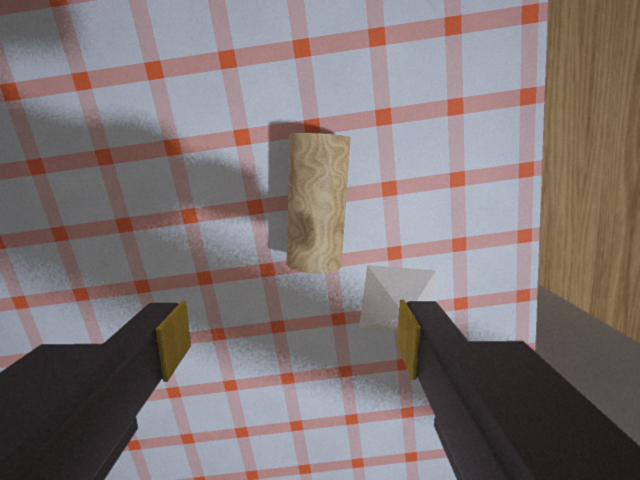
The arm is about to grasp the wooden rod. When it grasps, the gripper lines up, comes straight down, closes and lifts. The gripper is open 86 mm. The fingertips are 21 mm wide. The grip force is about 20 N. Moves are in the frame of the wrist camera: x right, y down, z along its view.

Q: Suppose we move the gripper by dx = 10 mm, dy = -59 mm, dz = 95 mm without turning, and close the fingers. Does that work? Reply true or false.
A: true

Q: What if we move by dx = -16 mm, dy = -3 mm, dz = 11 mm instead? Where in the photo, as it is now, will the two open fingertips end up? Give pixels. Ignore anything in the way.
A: (163, 311) and (356, 309)

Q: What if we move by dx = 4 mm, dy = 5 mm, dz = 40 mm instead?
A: (226, 314) and (387, 313)
